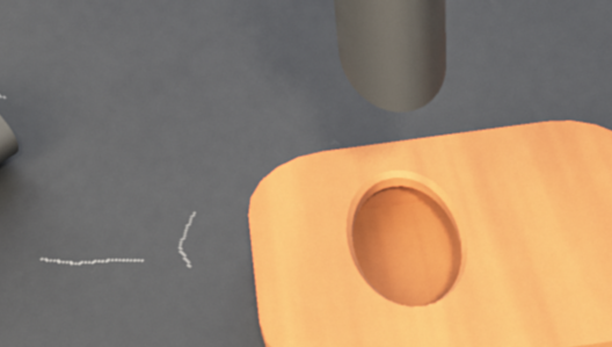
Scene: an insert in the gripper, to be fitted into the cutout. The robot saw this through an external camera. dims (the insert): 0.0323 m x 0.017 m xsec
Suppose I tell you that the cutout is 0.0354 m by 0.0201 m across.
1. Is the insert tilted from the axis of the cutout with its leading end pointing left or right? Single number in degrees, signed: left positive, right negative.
0

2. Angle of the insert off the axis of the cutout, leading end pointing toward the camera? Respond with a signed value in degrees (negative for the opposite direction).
0

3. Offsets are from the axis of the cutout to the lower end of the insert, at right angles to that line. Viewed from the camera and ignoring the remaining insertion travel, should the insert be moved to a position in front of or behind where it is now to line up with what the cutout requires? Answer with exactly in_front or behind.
behind

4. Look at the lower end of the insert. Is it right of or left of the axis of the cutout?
Left

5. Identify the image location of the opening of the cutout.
[406, 234]

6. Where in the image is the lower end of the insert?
[391, 51]

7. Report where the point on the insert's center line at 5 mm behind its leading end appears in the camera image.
[390, 25]

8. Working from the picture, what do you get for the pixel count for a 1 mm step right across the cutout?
5.4

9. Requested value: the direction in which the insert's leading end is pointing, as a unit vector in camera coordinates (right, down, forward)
[0.06, 0.70, 0.71]

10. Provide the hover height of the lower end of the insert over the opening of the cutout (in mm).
42 mm

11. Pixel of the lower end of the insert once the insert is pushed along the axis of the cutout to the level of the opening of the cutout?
[402, 239]

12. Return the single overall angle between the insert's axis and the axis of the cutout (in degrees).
0°
